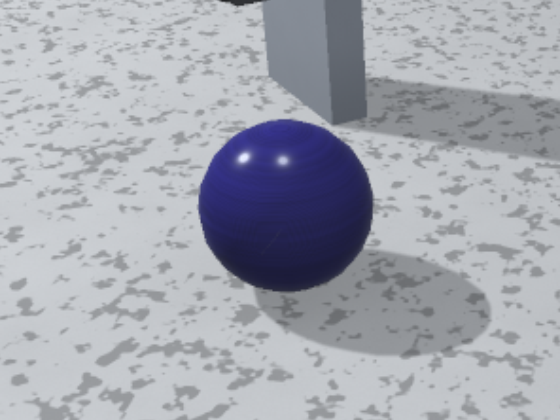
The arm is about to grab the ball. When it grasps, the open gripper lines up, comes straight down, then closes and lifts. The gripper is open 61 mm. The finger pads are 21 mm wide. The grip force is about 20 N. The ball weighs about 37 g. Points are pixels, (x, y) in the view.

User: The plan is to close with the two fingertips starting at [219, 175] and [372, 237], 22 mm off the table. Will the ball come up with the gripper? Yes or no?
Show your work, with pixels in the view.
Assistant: Way in: clear.
The fingers overlap it by 27 mm from their tips.
Width at the pads: 48 mm
Once gripped, the pads press on it head-on.
Weight: about 37 g
Center of mass: [287, 206], 4 mm horizontally from the middle of where it's gripped
The pads can hold that.
Answer: Yes
